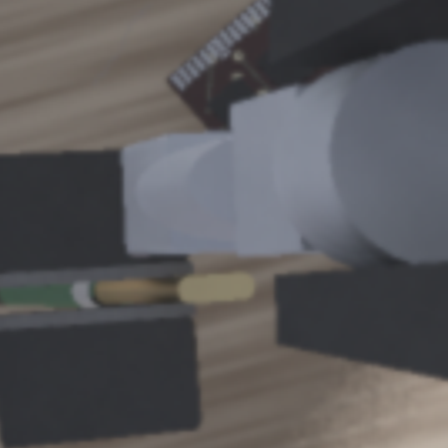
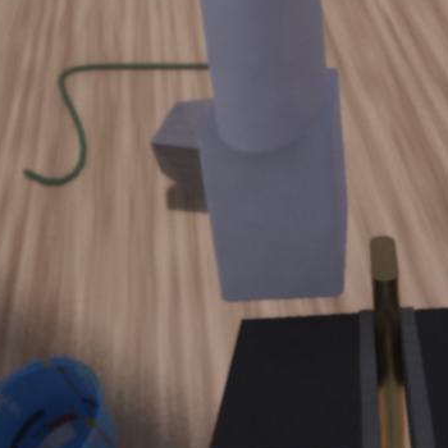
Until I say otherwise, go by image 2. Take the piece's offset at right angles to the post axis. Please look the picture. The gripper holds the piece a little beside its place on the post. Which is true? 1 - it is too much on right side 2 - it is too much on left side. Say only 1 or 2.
2
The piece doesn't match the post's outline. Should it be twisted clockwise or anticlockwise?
anticlockwise
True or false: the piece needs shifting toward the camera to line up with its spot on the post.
False
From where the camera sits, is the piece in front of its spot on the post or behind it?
in front
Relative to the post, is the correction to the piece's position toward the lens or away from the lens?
Away from the lens
